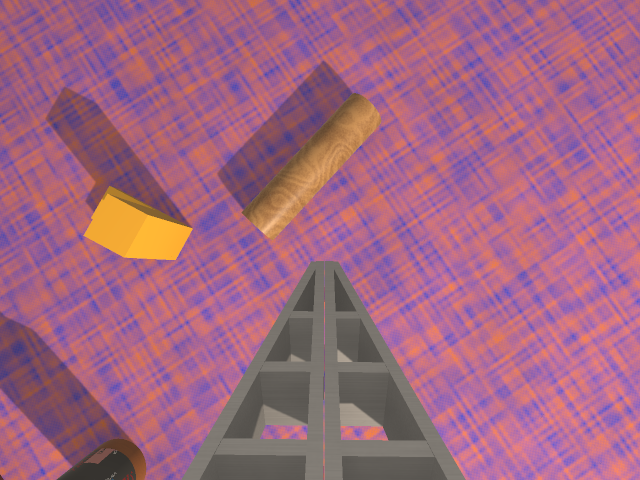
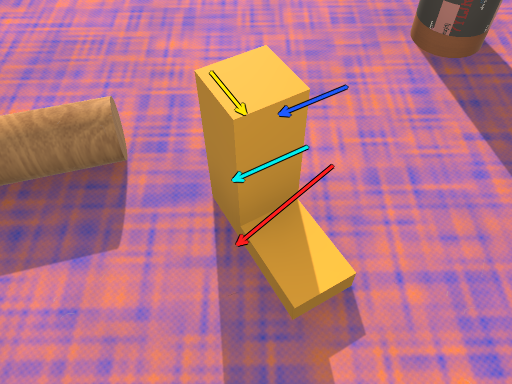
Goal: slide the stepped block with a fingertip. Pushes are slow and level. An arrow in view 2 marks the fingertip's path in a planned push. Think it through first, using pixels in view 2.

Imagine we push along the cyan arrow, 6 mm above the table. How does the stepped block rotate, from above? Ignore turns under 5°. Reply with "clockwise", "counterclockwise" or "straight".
Center of mass: [260, 172]
Path: [306, 147] to [234, 179]
Looking along the push, its line passes 20 mm right of the center of mass.
Pushing on the right turns it counterclockwise.
Answer: counterclockwise
